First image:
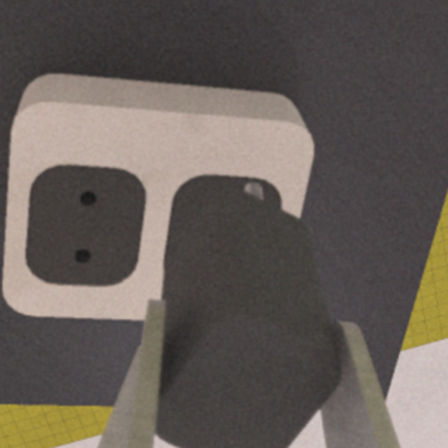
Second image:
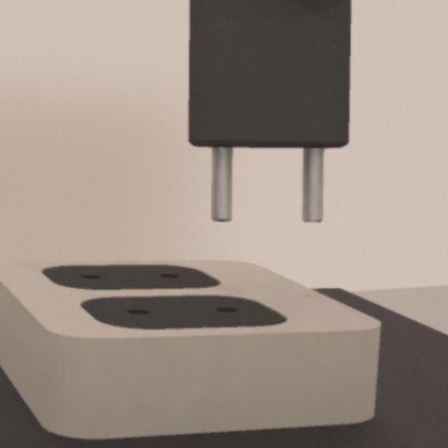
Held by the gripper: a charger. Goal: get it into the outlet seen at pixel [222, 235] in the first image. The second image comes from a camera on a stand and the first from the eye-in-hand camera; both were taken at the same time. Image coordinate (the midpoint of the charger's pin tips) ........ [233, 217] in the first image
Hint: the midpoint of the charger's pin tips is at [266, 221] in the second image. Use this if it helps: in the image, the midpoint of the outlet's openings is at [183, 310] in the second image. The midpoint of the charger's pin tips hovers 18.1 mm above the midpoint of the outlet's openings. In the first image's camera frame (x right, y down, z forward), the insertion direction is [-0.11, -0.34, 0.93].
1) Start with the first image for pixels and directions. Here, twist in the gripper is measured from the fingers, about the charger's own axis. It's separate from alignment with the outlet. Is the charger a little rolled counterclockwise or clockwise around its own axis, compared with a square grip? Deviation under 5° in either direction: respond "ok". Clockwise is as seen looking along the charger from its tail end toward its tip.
clockwise
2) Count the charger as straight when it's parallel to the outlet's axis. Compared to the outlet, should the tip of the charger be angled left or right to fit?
Left.
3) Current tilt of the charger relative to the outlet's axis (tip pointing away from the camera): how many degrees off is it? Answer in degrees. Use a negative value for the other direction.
2
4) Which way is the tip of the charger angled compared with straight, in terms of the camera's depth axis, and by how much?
Away from the camera, 2°
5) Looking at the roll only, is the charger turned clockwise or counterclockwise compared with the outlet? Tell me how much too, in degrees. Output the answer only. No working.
clockwise, 21°
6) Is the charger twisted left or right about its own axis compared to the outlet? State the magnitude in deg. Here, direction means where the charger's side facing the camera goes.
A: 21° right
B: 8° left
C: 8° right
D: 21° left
A
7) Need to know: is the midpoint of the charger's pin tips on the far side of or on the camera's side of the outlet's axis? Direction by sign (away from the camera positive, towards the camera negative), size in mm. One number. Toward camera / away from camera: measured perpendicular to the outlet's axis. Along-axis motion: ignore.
-18.0
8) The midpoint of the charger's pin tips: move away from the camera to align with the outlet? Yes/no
yes
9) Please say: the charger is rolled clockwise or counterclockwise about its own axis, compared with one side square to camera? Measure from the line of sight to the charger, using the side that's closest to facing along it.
clockwise
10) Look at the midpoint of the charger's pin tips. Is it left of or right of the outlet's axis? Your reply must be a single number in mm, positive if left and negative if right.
-4.2
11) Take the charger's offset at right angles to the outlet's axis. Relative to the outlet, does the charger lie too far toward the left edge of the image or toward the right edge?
It lies too far toward the right edge.
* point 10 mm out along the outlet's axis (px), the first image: [226, 257]
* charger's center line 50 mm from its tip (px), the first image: [242, 369]
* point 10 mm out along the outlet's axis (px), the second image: [185, 262]
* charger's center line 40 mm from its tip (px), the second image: [269, 29]
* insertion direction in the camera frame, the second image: [-0.05, 0.99, 0.16]
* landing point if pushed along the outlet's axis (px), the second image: [262, 306]
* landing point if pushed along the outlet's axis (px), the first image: [224, 179]
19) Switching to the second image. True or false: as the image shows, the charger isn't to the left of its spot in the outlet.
True
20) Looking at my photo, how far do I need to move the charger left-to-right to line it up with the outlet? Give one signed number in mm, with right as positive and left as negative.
-16.4 mm
